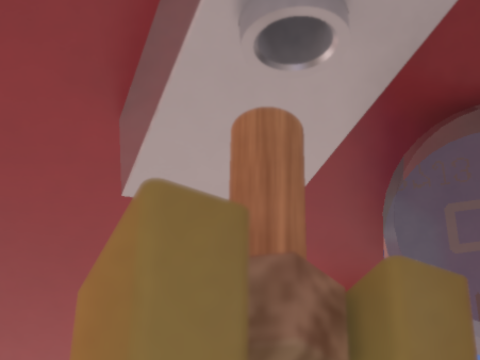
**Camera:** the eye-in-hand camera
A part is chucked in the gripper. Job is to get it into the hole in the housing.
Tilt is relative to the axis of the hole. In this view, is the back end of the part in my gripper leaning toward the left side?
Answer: Yes
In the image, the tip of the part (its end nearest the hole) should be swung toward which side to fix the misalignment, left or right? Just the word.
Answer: left
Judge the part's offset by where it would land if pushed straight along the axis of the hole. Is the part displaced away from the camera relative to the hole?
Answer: Yes
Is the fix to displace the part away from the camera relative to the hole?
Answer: No
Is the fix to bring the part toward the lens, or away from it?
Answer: Toward the lens, 2.4 mm.
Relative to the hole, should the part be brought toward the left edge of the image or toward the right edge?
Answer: It should be brought toward the right edge.
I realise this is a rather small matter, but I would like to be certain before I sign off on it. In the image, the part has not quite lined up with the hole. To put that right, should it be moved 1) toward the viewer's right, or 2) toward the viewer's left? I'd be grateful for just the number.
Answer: 1
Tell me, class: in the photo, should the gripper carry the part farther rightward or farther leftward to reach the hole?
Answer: It should carry it farther rightward.
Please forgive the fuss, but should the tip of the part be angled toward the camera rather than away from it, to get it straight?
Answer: Yes
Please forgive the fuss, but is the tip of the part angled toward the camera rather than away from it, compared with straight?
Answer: No
